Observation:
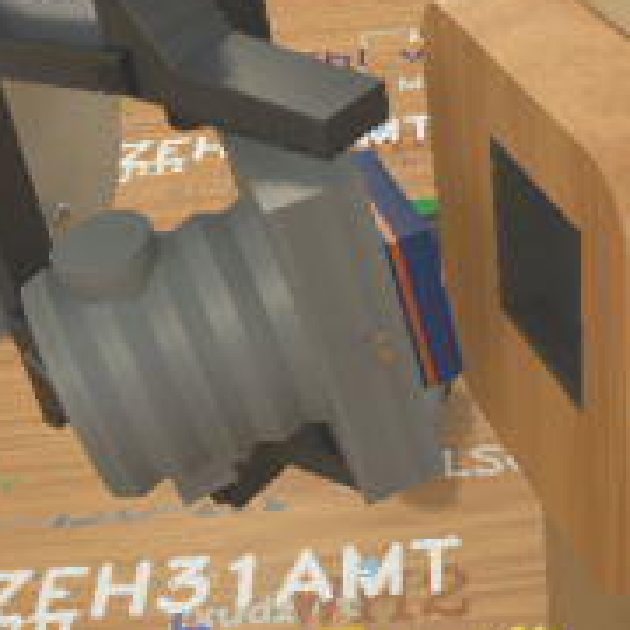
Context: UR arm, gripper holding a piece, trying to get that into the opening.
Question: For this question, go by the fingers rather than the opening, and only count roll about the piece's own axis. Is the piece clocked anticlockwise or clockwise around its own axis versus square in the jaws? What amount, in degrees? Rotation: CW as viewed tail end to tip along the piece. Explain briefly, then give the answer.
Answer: Across its tip, its midline runs from (399, 187) to (436, 323)
Square in the fingers, that would run from (399, 187) to (435, 323)
So it's rolled about 0°
=> 0°
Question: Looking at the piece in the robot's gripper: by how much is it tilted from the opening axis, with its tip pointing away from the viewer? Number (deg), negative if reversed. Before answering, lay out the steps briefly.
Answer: If it were straight, the piece would be seen about 76° from end-on
It's seen about 81° from end-on
Its tail end leans 81 - 76 = 5° away from the viewer, so its tip points toward the viewer
=> -5
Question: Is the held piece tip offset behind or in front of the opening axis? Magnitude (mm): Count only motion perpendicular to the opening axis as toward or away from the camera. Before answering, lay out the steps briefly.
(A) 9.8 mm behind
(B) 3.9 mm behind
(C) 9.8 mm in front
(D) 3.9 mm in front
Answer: Tip at (418, 258), opening at (535, 273)
Gap along the axis ≈ 15.1 mm
Pushed straight in, it lands at (505, 234)
Its miss has a component of 19.3 px away from the viewer
Scale that way ≈ 1.97 px/mm
Offset = 19.3 / 1.97 = 9.8 mm
=> A
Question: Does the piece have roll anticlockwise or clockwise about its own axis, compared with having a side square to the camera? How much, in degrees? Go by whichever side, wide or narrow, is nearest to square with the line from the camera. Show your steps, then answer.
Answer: Across its tip, its midline runs from (399, 187) to (436, 323)
Square to the camera, that would run from (387, 178) to (448, 336)
So it's rolled about 35° clockwise
=> clockwise, 35°
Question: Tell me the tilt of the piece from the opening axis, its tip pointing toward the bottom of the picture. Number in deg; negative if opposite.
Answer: -6
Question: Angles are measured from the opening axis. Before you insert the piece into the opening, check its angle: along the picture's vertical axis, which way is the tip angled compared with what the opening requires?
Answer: Up
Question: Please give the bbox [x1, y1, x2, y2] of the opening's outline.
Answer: [491, 140, 580, 408]
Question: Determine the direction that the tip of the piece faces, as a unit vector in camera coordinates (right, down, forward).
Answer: [0.92, -0.38, 0.09]
